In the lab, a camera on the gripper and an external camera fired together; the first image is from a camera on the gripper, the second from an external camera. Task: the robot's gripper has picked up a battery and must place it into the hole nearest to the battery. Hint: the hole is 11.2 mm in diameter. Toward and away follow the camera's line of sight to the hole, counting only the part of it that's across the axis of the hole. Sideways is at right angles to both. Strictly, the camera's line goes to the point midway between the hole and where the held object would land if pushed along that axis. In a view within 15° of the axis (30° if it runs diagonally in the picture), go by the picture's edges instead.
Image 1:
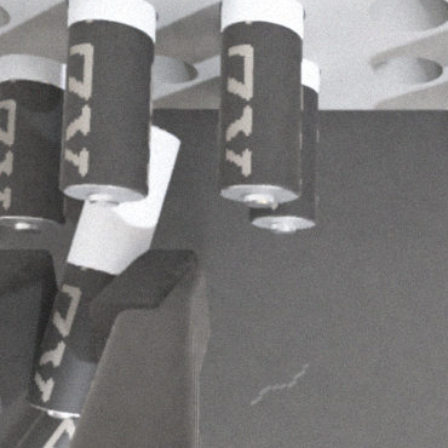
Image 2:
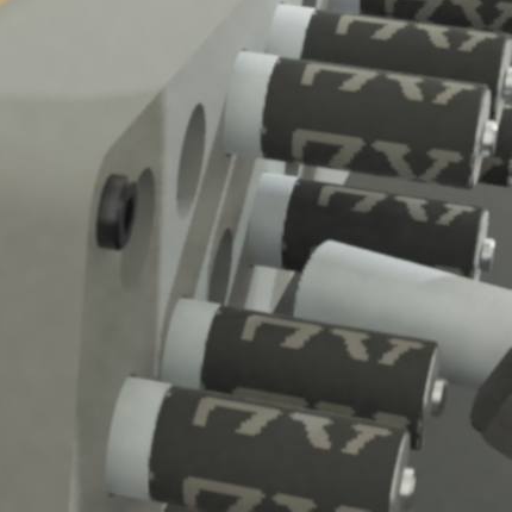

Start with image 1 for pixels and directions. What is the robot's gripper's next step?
Tilt the battery's rear end 13° right and 6° towards the camera, pivoting on its tip. Shift the battery 1.9 mm right and 0.8 mm away from the camera. Then push it straight in.
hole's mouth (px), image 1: (161, 70)
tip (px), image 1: (146, 129)
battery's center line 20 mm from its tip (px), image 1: (109, 253)
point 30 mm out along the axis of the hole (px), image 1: (155, 257)
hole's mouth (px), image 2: (220, 280)
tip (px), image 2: (314, 289)
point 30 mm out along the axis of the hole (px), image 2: (509, 328)
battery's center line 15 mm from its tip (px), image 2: (451, 328)
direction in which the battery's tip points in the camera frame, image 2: [-0.84, -0.25, 0.48]
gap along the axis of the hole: 10.2 mm
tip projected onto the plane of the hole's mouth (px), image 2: (218, 273)
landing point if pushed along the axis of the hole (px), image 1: (148, 66)
